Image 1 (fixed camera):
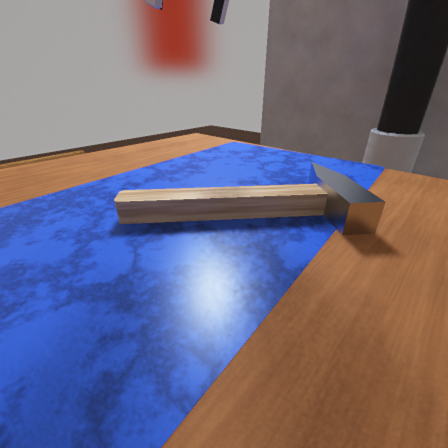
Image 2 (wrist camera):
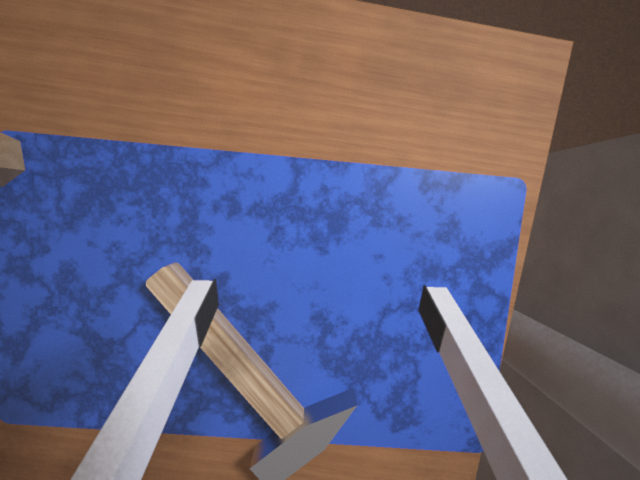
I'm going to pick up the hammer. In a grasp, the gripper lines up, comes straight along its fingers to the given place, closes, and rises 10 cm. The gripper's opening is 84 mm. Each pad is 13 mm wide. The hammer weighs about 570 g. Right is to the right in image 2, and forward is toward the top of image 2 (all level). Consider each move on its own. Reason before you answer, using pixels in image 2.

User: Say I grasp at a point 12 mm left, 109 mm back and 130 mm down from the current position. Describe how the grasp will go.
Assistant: Open fingertips: [250, 379] and [351, 381]
Their height above the table: 32 mm
Way in: clear.
Between the pads: nothing. They close 10 mm short of it.
Answer: The fingers miss it, and close on air.

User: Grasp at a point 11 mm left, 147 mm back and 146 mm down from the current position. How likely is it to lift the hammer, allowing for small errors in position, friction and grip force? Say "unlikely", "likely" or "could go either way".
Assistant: Open fingertips: [255, 410] and [349, 412]
Their height above the table: 16 mm
Way in: a finger hits the hammer at [254, 408].
Answer: unlikely
